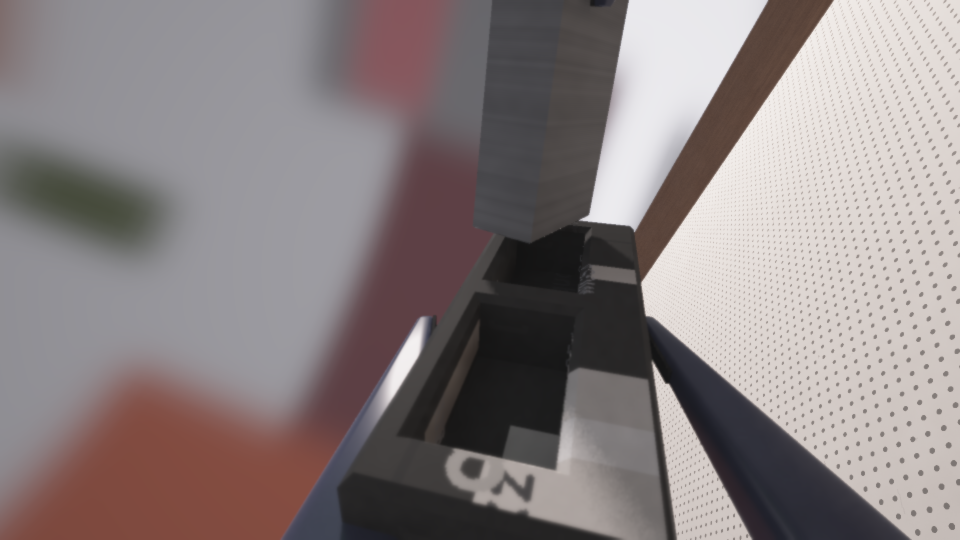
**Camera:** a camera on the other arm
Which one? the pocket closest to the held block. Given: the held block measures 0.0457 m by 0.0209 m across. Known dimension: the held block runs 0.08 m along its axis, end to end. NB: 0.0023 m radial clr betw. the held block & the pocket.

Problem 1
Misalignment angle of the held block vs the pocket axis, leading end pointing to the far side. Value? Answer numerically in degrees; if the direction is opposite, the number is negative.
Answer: -4

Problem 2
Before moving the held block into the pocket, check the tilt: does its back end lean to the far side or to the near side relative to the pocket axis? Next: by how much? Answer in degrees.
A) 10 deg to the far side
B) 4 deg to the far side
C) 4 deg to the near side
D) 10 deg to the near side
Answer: B

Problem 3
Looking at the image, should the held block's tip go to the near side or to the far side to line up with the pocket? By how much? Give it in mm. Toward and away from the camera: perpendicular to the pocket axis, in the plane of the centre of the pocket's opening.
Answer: 9 mm to the near side

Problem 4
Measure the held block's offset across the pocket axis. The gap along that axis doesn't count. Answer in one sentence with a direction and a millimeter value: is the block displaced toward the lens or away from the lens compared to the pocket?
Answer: It is displaced 9 mm away from the lens.

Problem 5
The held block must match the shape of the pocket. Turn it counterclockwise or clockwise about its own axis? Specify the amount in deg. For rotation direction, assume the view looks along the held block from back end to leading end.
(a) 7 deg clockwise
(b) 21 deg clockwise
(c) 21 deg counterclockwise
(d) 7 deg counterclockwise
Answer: c

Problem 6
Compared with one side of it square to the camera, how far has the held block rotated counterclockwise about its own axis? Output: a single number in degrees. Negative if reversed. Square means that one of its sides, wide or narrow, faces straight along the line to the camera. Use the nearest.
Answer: -26
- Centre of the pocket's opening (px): (544, 250)
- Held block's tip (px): (535, 221)
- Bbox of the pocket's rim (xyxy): [489, 221, 586, 289]
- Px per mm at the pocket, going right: 3.0
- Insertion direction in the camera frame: [-0.02, 0.90, 0.44]
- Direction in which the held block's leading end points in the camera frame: [-0.08, 0.92, 0.38]
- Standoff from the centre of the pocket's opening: 6 mm
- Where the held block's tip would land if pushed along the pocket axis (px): (533, 238)
